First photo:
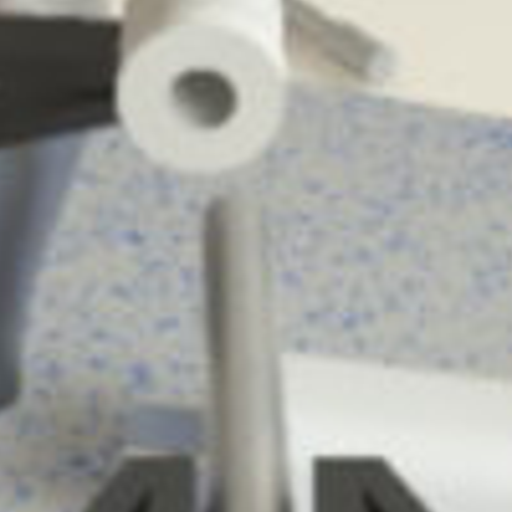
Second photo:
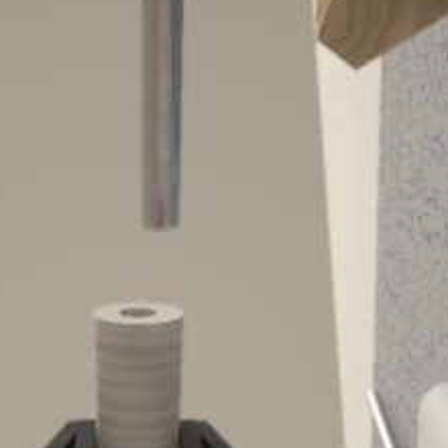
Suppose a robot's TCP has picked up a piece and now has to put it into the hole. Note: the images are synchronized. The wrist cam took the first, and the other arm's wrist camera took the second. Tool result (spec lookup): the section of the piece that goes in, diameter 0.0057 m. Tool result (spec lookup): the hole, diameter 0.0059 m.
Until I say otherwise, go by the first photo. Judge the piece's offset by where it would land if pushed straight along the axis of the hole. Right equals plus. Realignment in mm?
-2.8 mm

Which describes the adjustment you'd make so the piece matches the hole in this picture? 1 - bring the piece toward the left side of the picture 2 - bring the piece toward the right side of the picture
1

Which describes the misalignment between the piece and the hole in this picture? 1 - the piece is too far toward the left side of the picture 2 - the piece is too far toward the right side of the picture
2

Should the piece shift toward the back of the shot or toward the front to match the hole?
Toward the front

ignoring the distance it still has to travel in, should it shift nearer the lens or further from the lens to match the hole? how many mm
nearer the lens, 3.4 mm
